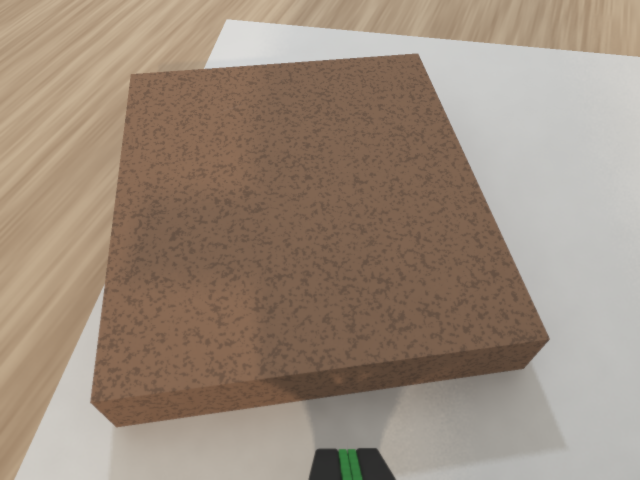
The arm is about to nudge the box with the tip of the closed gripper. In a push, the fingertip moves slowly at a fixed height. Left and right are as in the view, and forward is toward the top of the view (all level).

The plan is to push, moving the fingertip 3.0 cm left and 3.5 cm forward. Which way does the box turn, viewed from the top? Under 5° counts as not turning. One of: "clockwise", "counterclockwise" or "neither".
clockwise

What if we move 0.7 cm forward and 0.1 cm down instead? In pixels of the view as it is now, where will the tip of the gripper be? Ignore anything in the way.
(345, 449)
